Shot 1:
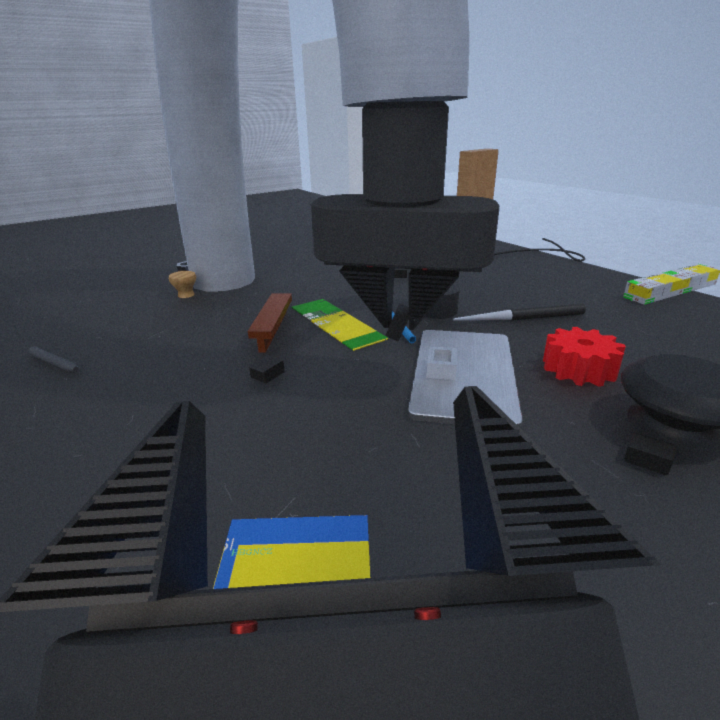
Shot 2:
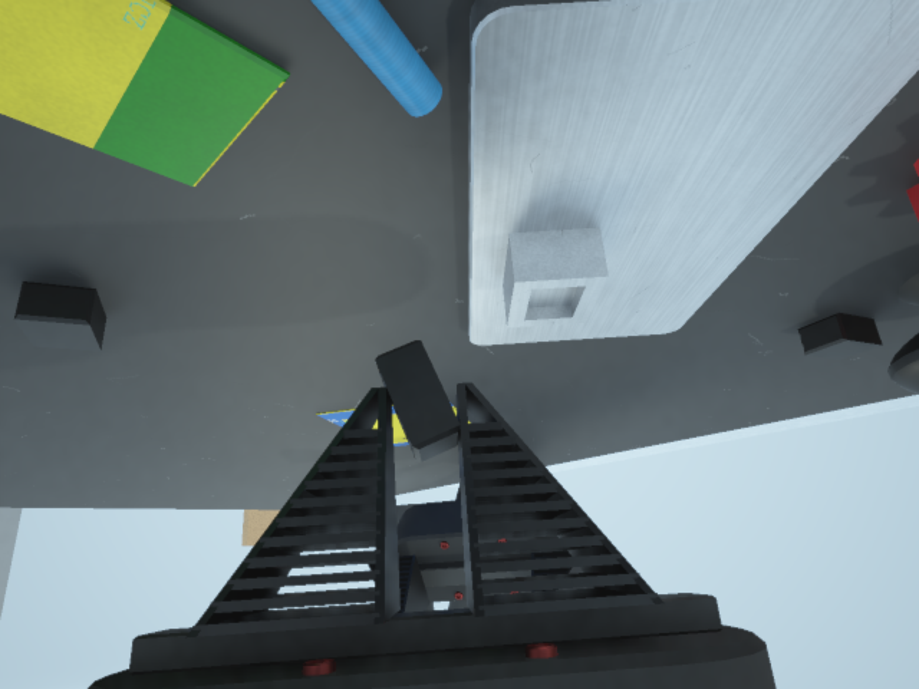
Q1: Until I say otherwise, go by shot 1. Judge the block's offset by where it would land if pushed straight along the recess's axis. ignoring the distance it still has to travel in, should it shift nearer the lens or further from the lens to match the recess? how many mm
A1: nearer the lens, 5.4 mm
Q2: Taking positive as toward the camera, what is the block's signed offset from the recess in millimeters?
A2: -5.4 mm
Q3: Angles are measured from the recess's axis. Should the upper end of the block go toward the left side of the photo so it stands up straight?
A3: Yes
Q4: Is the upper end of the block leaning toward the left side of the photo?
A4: No
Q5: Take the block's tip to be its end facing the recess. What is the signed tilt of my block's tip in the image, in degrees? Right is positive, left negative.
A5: -21°
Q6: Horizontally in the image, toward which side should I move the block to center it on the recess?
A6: The right.
